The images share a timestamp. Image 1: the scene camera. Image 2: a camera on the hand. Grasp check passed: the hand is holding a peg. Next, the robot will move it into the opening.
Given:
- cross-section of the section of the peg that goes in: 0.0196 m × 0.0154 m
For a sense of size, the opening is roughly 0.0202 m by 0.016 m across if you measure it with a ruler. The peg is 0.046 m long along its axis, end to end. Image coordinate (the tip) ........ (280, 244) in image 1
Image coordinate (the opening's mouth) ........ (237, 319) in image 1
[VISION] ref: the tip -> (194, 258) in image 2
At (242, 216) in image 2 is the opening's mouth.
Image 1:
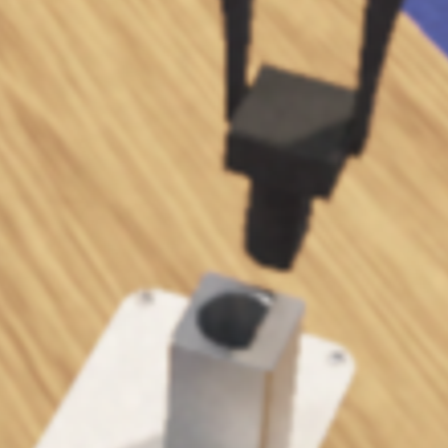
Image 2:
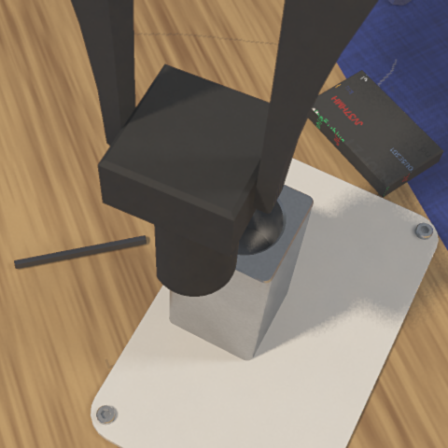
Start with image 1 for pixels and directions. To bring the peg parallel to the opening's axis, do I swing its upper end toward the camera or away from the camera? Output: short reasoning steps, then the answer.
If it were straight, the peg would be seen about 47° from end-on
It's seen about 44° from end-on
Its upper end leans 47 - 44 = 3° toward the camera, so its tip points away from the camera
=> Away

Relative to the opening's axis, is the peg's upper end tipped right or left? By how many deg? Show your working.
Tip at (280, 244)
30 mm back along its center line: (291, 158)
If it were straight, that would be at (288, 154)
The difference has a component of 3.4 px right
At about 4.11 px/mm, that's 3.4 / 4.11 = 0.8 mm
Its upper end leans asin(0.8 / 30) = 2° that way, so its tip points left
=> Right, 2 degrees

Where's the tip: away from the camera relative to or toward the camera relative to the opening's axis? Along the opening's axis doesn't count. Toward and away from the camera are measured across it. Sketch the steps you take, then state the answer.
Image 1: tip at (280, 244), opening at (237, 319)
Image 2: tip at (194, 258), opening at (242, 216)
Let g be the gap along the axis, d the offset away from image 1's camera, and s the offset to the right in image 1
s ≈ 8.9 mm
In image 1 it looks 19.6 mm out along the axis: 0.71 g + 0.71 d - 0.01 s = 19.6
In image 2 it looks -11.3 mm out along the axis: 0.5 g - 0.87 d + 0.03 s = -11.3
Solving: g = 9.2 mm, d = 18.6 mm
=> Away

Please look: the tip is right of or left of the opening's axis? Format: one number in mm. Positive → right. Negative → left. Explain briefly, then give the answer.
Tip at (280, 244), opening at (237, 319)
Gap along the axis ≈ 9.2 mm
Pushed straight in, it lands at (277, 270)
Its miss has a component of 35.4 px right
Scale that way ≈ 3.98 px/mm
Offset = 35.4 / 3.98 = 8.9 mm
=> 8.9

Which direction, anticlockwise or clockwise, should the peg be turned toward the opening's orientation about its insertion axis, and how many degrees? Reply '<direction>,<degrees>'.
clockwise,2
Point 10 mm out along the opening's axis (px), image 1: (240, 290)
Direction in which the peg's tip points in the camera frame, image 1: [-0.08, 0.74, 0.67]
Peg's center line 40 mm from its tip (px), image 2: (196, 154)
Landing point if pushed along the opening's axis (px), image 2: (192, 276)
